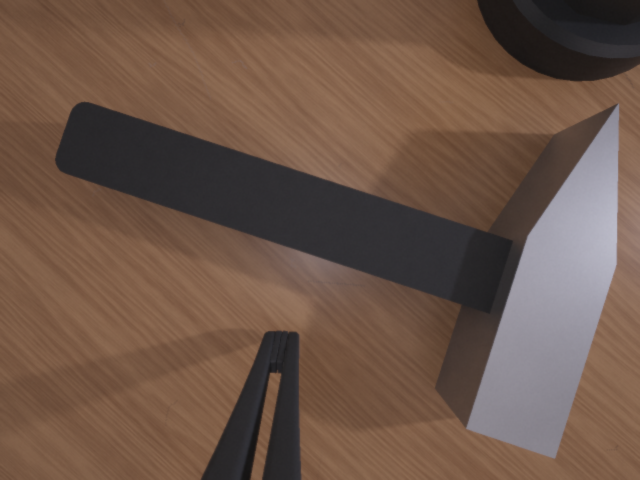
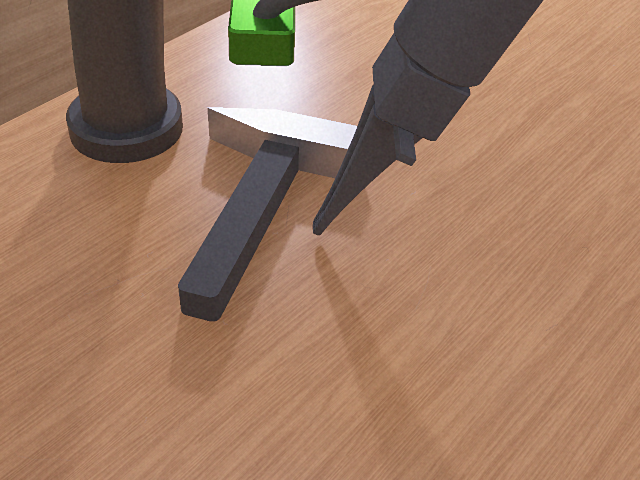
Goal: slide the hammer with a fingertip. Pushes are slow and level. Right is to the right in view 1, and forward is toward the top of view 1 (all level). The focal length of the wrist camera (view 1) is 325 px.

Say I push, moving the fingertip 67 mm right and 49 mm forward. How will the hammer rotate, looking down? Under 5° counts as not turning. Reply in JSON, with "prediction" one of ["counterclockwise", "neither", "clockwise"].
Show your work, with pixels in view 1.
The push goes from [282, 335] to [450, 213].
In view 1, it goes mostly right.
The center of mass is at [504, 290]. Projected to the push's height, it's at [494, 287].
The push's line passes above the center of mass.
Pushing right, above the center of mass, turns it clockwise.
Answer: {"prediction": "clockwise"}
